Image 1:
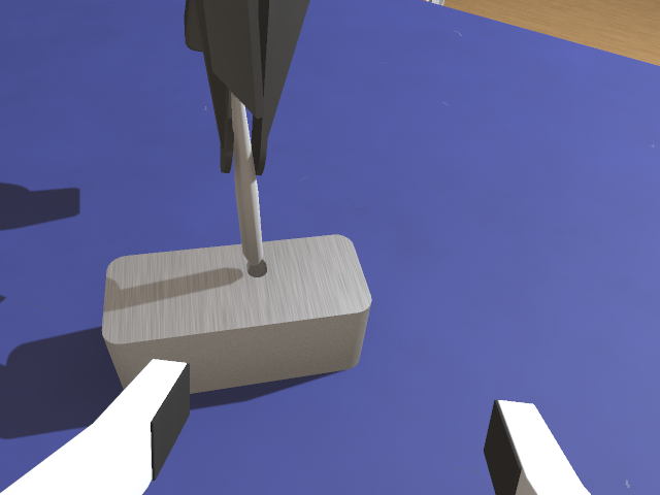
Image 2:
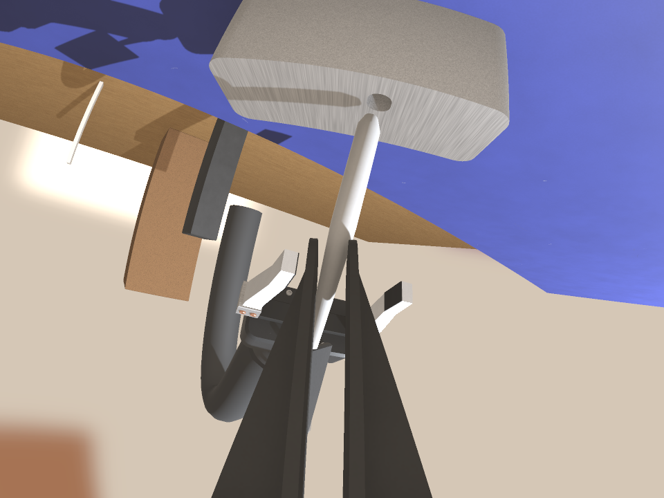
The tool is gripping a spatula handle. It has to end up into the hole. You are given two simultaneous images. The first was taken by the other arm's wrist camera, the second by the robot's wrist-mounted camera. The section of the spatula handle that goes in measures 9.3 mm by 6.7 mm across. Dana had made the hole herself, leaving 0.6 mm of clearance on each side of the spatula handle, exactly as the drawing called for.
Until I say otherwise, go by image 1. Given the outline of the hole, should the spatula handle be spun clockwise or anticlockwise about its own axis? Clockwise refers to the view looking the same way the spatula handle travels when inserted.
Clockwise

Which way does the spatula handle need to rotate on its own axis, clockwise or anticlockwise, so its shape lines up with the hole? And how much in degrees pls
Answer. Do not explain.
Clockwise, 19.9 degrees

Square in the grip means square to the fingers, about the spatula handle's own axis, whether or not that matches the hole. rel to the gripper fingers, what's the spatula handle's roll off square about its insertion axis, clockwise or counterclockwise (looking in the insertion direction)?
counterclockwise

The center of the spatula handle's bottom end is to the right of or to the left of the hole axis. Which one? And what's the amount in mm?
Left, 1 mm

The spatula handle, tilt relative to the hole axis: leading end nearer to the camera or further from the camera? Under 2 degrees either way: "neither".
neither

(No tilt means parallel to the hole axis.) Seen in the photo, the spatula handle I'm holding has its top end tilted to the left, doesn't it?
Yes

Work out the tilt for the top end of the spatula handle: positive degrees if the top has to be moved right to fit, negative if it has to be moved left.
+2.3°

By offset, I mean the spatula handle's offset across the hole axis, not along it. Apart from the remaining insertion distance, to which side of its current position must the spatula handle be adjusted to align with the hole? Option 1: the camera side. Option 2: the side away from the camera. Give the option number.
2

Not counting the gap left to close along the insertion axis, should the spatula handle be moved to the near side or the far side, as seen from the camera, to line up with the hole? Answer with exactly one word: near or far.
far

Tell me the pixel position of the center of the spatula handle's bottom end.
(253, 260)

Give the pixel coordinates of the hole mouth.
(256, 267)

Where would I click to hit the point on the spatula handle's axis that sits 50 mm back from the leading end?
(243, 158)

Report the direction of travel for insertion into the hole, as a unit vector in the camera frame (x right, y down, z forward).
[-0.08, 0.69, 0.72]

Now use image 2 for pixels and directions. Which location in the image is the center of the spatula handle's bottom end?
(371, 118)

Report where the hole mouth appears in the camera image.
(379, 102)

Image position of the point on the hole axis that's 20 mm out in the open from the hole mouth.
(368, 156)

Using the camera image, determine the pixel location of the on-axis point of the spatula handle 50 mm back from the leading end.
(332, 269)

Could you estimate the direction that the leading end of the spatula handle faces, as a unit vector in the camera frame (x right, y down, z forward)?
[0.25, -0.96, 0.09]

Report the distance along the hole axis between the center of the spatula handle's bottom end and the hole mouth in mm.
6 mm

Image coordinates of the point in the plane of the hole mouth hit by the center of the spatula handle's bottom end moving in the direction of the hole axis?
(374, 103)

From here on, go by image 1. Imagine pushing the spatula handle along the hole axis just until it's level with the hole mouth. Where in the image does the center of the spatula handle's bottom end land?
(253, 270)

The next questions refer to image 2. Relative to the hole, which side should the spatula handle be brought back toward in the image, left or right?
Right

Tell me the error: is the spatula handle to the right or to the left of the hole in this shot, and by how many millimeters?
To the left, 1 millimeter

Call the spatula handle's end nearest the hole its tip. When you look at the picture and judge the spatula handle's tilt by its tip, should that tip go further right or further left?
The tip should go further left.
